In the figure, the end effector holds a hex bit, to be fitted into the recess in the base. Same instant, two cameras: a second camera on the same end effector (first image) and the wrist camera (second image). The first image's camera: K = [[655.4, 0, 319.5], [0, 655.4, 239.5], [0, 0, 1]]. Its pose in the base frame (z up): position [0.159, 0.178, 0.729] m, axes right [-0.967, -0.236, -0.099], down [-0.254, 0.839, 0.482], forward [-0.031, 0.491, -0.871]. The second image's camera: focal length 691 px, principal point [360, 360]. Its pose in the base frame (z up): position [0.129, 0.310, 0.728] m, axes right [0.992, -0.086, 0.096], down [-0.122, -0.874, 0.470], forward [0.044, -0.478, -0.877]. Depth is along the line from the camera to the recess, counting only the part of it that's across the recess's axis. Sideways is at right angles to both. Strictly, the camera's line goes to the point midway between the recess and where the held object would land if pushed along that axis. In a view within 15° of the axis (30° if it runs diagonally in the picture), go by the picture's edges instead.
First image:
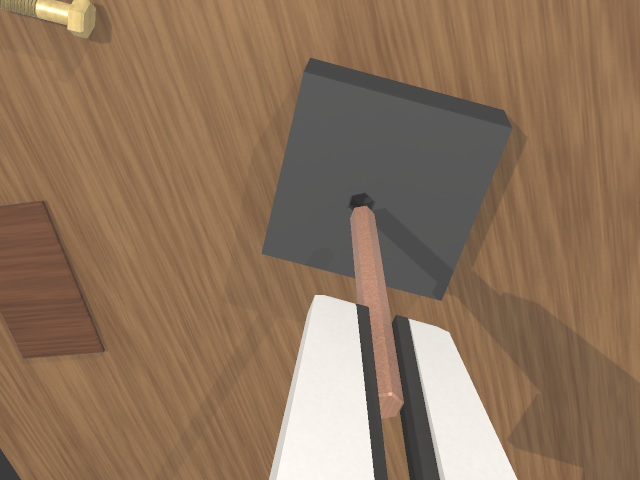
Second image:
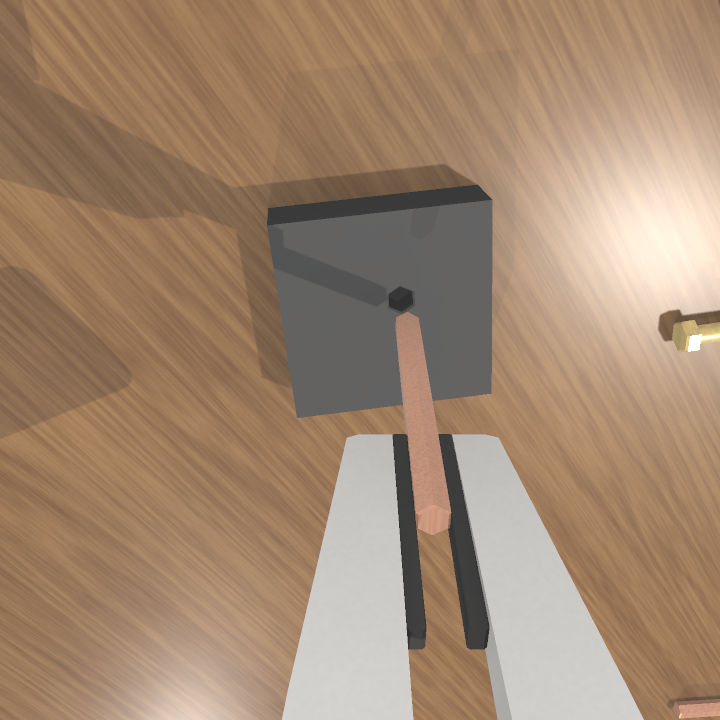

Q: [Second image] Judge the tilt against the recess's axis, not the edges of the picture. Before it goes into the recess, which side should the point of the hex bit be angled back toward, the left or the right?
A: It should be angled back toward the left.

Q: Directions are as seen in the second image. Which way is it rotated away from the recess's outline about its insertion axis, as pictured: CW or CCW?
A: CW

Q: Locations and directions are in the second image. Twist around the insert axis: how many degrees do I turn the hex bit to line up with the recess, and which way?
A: 5°, counterclockwise

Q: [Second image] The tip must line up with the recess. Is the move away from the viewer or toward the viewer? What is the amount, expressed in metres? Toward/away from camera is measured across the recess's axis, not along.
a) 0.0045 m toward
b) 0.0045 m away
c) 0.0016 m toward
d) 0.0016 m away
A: c

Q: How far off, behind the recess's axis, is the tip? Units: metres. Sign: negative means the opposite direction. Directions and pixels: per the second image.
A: 0.0016

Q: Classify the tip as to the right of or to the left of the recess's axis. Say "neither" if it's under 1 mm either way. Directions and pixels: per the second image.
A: neither
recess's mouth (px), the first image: [361, 205]
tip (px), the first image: [362, 215]
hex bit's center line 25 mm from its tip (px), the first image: [369, 273]
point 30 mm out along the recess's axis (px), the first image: [354, 270]
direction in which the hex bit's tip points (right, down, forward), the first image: [0.00, -0.49, 0.87]
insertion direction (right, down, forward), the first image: [0.10, -0.48, 0.87]
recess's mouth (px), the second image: [401, 299]
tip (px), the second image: [406, 322]
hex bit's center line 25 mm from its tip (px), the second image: [414, 383]
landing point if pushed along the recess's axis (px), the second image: [401, 306]
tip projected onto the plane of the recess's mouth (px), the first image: [363, 199]
